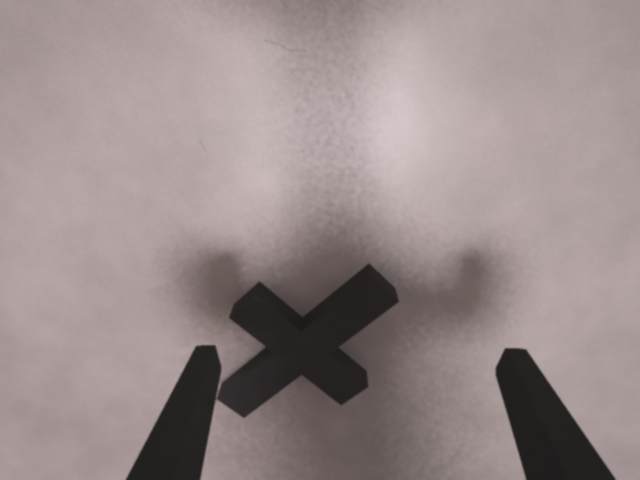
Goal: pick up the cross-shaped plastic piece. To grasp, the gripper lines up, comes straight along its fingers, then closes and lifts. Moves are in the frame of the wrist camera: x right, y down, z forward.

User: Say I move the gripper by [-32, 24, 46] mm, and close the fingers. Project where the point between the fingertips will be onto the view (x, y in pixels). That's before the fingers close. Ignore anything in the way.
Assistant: [274, 380]

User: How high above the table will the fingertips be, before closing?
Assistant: 21 mm

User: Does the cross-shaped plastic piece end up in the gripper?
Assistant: No

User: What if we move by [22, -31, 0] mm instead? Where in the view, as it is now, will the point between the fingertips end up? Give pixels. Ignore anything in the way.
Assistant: [426, 259]

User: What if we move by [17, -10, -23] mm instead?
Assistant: [429, 344]
